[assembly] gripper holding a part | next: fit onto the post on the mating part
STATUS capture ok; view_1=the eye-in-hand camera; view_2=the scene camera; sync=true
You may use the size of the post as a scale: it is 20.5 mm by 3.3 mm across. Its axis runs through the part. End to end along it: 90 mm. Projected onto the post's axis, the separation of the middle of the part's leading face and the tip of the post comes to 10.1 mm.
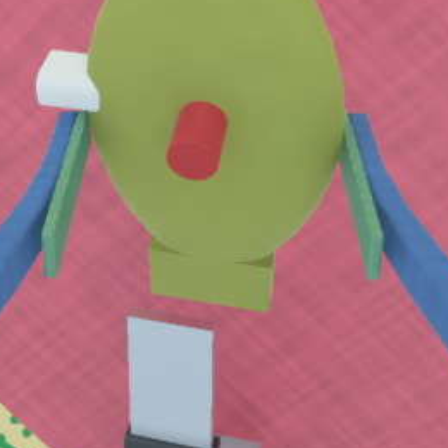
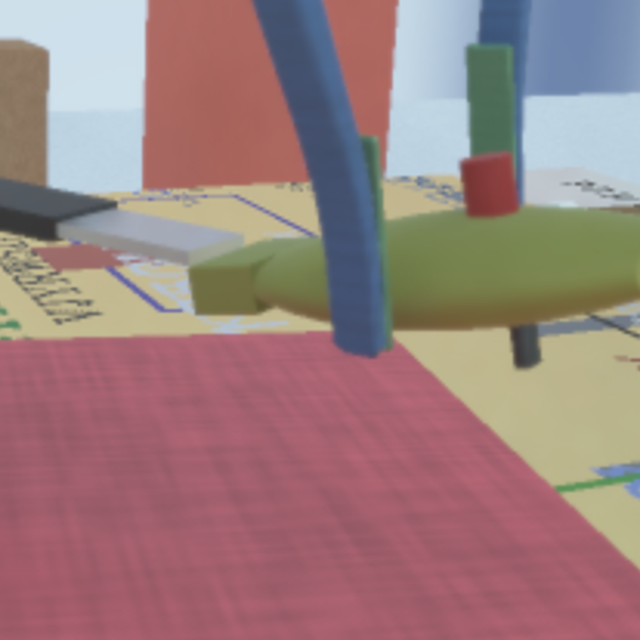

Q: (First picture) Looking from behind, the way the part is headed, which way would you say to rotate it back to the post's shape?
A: Clockwise.
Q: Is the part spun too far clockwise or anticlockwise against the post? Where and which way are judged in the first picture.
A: anticlockwise
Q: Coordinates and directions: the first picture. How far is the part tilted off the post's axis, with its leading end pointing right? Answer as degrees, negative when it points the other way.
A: 1
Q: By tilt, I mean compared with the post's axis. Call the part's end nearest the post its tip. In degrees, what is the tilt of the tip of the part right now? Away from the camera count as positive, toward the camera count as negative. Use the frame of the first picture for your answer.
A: +13°
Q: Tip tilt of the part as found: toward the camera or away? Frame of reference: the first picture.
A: As found, the tip is tilted 13° away from the camera.
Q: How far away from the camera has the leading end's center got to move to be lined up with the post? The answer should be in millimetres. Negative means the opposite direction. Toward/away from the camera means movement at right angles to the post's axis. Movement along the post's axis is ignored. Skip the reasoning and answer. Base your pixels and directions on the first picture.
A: 0
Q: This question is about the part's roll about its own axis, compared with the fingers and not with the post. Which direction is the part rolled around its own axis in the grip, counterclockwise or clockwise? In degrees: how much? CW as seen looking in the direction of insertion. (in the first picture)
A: 10° clockwise
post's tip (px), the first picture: [171, 318]
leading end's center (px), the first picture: [213, 284]
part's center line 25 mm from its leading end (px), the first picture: [212, 210]
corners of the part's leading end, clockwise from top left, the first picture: [160, 257], [274, 275], [269, 313], [150, 293]
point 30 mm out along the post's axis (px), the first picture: [170, 210]
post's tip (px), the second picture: [217, 250]
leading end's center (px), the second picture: [230, 276]
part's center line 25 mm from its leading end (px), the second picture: [332, 272]
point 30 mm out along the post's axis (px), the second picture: [338, 276]
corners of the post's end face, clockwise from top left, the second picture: [189, 251], [244, 234], [243, 248], [188, 266]
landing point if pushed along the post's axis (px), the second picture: [190, 267]
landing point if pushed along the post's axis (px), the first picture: [212, 319]
